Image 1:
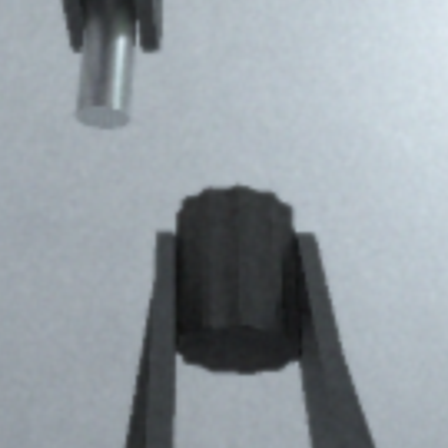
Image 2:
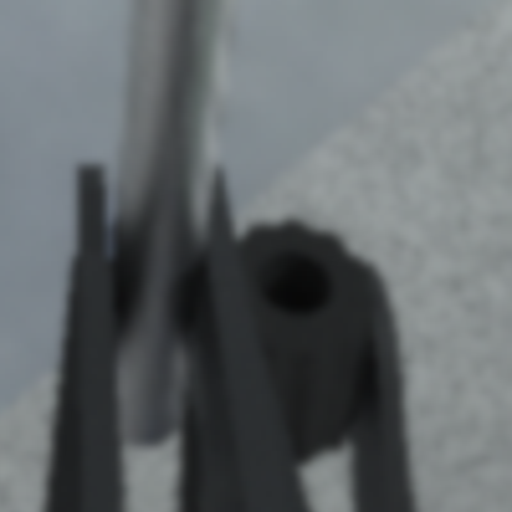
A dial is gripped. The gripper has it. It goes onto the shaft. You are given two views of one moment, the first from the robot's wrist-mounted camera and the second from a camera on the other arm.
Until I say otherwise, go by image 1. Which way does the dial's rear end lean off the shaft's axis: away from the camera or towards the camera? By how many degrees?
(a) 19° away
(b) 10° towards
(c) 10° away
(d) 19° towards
b
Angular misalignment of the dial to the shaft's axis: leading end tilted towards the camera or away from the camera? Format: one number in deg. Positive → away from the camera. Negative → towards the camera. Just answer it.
10
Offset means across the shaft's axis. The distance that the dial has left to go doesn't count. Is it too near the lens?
No
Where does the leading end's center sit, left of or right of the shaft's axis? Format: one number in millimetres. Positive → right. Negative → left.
17
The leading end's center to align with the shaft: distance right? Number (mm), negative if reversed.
-17
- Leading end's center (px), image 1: (234, 214)
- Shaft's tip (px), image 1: (102, 118)
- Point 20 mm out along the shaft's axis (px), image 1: (87, 296)
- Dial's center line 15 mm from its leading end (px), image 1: (237, 339)
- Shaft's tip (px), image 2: (141, 406)
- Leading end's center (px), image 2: (294, 282)
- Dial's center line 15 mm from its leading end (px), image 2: (283, 385)
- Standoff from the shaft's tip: 6 mm
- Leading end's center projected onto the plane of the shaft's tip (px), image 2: (302, 245)
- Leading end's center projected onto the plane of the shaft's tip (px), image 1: (234, 164)
